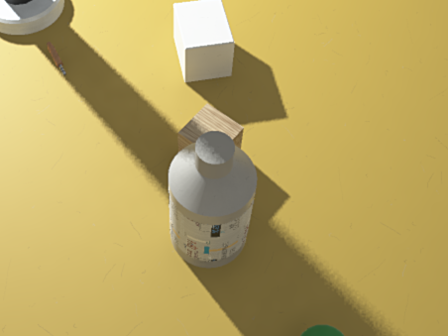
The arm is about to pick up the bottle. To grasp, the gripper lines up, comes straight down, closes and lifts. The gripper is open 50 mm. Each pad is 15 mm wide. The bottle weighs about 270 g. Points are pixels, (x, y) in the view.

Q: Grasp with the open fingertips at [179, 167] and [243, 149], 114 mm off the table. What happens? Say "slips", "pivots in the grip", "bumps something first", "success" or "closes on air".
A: success
